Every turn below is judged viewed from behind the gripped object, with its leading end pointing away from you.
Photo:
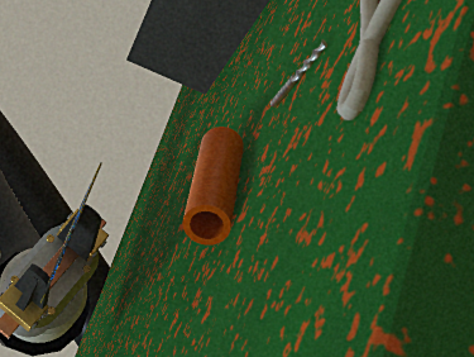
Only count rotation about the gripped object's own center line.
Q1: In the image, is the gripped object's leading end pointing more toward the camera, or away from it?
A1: toward
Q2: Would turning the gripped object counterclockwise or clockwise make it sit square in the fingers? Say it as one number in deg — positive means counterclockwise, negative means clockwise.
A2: +17
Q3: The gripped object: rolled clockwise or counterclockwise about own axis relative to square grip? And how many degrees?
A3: 17 degrees clockwise
